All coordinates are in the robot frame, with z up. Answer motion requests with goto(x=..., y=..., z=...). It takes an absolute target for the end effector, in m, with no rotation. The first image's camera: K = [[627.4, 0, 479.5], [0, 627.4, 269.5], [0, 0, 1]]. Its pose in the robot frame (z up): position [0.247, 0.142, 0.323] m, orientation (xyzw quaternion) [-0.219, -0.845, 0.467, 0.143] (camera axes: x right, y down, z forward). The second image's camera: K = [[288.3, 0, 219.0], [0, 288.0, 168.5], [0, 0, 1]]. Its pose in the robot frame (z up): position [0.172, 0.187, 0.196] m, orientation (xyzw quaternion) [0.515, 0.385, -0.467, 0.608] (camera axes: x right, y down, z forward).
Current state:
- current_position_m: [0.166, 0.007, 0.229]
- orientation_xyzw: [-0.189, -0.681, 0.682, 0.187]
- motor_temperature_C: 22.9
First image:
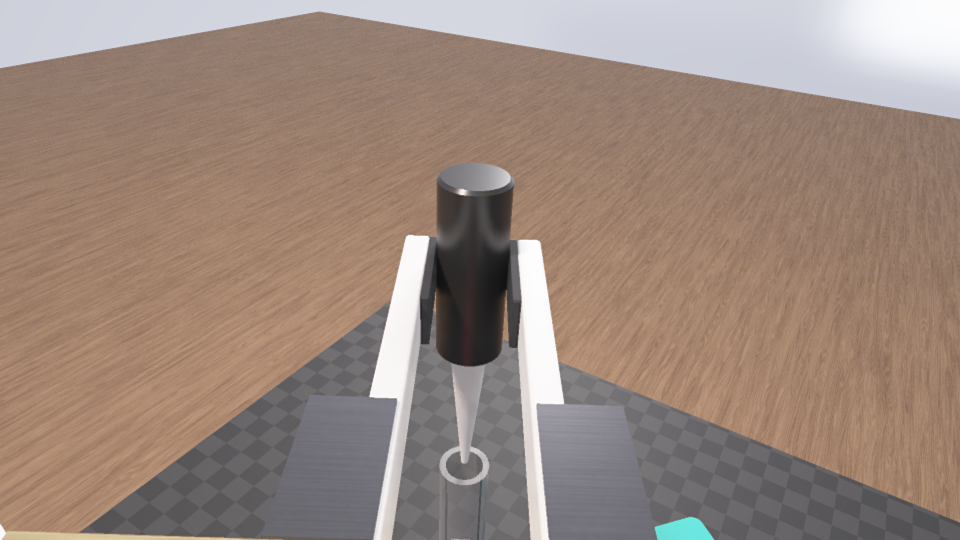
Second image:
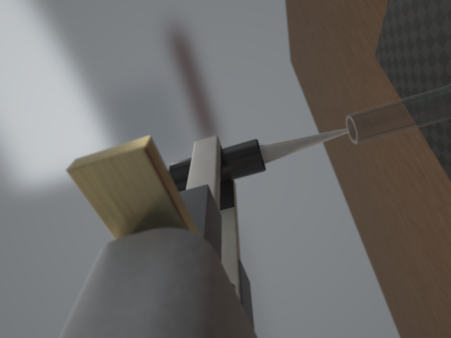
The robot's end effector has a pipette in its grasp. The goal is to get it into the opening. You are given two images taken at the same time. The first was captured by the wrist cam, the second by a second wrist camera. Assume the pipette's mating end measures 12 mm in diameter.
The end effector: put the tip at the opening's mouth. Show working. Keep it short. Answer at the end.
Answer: Now at [0.166, 0.007, 0.229]
Move by [0.000, 0.000, -0.002]
x: 0.166 + 0.000 = 0.166
y: 0.007 + 0.000 = 0.007
z: 0.229 - 0.002 = 0.227
Answer: goto(x=0.166, y=0.007, z=0.227)
